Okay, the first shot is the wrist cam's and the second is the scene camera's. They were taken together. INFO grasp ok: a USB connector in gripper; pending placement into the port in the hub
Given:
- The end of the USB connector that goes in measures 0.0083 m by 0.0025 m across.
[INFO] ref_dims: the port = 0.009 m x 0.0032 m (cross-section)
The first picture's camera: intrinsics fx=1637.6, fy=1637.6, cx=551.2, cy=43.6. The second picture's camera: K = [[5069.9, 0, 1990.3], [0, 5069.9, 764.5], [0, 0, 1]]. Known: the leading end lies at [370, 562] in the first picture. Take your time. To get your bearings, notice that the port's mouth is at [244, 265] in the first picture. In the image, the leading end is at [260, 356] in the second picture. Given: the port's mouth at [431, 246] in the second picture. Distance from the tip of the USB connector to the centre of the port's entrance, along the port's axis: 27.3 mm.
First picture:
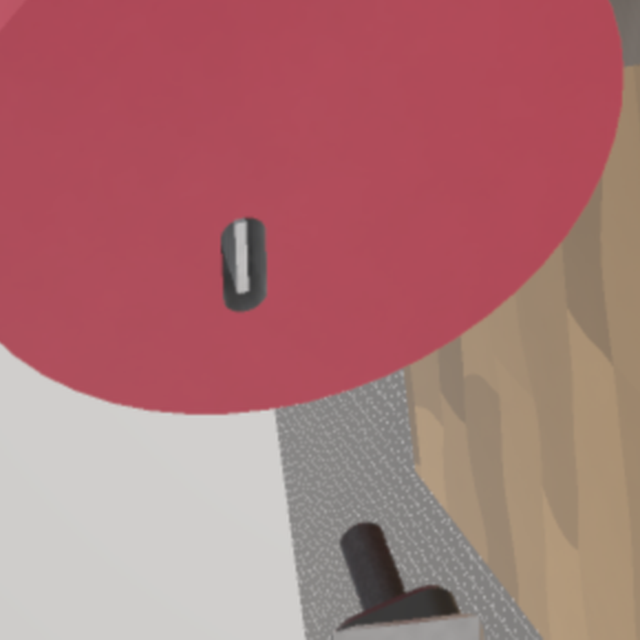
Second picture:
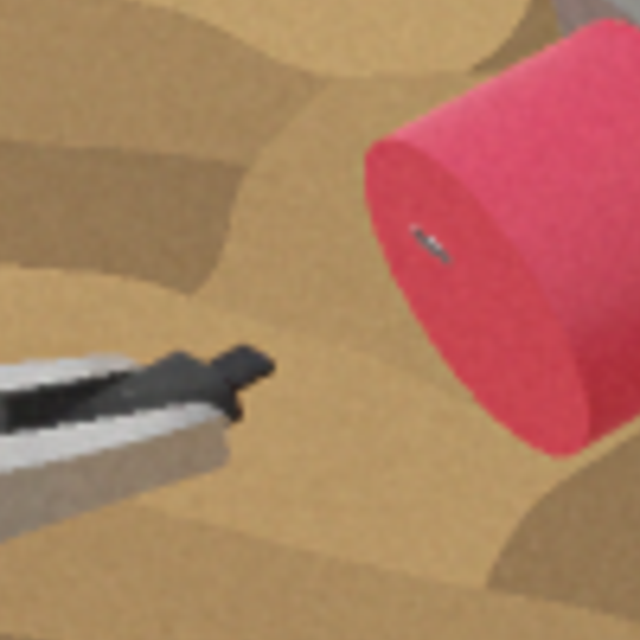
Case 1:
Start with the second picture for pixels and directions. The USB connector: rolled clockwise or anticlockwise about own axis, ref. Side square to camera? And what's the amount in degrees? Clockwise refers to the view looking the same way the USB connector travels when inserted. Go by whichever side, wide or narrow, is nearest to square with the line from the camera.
Unclear from this view: somewhere between 52.0 deg clockwise and 7.0 deg clockwise. I'd look again from closer, or from another side.

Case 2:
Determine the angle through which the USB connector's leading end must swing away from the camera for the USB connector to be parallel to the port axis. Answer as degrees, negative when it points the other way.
0.0

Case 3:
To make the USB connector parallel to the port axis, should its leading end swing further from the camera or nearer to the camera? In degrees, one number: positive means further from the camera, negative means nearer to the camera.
0.0

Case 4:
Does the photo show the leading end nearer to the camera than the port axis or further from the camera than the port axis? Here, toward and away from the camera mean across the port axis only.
Nearer

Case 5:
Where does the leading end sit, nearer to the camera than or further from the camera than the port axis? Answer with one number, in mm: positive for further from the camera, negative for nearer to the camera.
-1

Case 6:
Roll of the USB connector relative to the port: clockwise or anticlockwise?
Anticlockwise

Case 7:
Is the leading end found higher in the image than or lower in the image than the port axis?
Lower

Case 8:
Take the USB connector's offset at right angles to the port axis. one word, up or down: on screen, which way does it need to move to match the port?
up
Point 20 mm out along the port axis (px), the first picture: [322, 484]
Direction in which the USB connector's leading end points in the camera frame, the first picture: [-0.38, -0.57, 0.73]
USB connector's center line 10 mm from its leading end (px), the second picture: [192, 394]
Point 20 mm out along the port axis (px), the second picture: [300, 319]
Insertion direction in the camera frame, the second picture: [0.69, -0.52, 0.51]
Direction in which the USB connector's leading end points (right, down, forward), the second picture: [0.69, -0.52, 0.51]
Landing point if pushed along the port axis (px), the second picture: [439, 255]
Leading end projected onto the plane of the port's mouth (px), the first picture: [254, 248]

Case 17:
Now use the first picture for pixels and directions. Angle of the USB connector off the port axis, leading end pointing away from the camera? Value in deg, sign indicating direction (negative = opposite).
0.0
